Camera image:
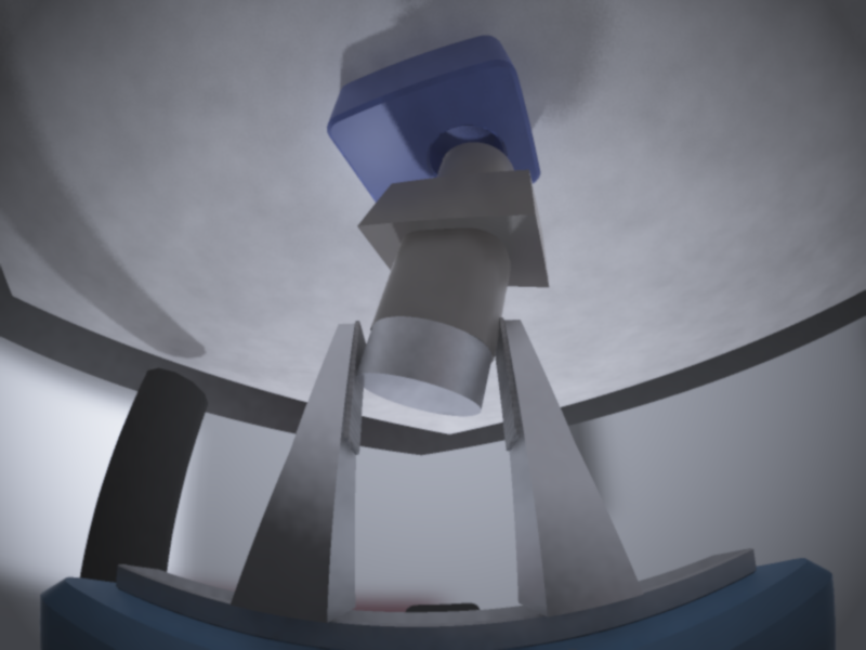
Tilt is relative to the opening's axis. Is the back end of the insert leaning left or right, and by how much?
Left, 16°
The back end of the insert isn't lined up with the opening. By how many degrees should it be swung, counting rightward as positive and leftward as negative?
+16°
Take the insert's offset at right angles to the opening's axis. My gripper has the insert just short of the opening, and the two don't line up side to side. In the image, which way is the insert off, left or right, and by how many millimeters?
Right, 3.0 mm
